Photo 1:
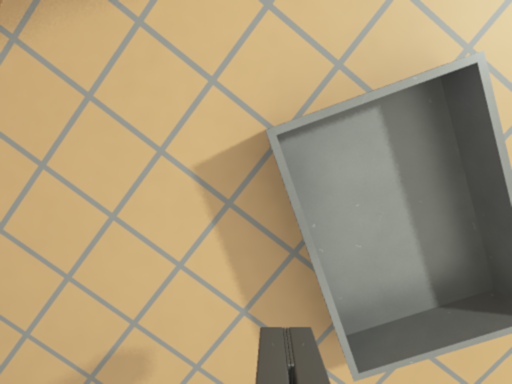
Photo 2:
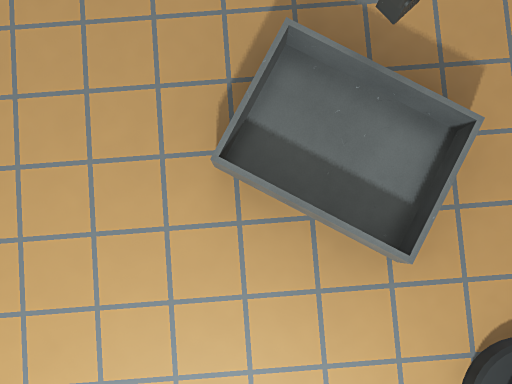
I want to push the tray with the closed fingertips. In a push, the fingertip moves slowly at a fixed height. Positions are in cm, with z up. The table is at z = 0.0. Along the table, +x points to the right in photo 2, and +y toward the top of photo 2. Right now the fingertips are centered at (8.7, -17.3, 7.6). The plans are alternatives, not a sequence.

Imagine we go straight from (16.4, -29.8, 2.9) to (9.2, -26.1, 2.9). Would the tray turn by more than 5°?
No

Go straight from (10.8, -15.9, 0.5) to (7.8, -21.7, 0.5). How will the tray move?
It slides along with almost no turn.

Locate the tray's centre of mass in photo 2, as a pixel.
(342, 145)
